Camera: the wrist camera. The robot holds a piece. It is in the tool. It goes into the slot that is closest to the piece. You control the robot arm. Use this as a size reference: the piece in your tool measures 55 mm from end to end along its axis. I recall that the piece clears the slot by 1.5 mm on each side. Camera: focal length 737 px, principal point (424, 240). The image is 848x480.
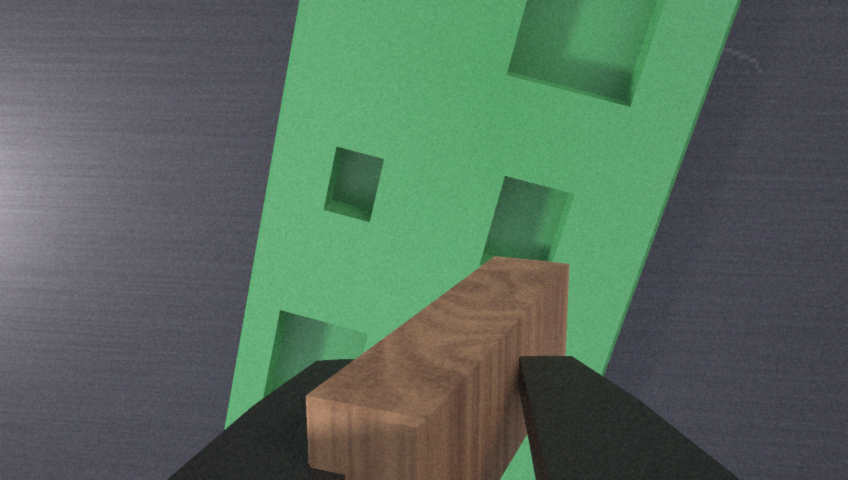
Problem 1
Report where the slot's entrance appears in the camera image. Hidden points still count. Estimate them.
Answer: (525, 230)

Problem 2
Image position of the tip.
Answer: (530, 312)

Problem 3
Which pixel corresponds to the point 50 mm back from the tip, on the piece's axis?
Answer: (390, 470)

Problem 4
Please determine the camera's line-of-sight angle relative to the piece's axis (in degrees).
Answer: 23°

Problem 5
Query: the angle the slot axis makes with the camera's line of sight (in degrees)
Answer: 17°

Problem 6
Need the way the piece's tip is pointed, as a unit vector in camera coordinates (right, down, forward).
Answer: [0.39, -0.21, 0.90]

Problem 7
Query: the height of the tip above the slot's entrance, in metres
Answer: 0.0426 m

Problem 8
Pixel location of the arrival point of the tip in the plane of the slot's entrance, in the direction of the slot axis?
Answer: (525, 230)

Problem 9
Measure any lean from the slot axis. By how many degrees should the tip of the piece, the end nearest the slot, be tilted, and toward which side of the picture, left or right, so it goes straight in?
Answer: 16° to the left

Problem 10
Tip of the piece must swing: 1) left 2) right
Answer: 1

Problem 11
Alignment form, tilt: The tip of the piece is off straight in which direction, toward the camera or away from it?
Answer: The tip is off straight by 7° away from the camera.

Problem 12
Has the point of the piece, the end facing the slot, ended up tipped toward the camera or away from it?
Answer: Away from it

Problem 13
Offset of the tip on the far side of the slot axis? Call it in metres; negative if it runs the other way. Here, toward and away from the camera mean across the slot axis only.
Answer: 0.0001

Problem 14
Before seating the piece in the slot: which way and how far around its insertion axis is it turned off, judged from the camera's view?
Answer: counterclockwise 15°

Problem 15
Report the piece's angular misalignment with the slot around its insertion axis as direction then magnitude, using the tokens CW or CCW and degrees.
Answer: CCW 15
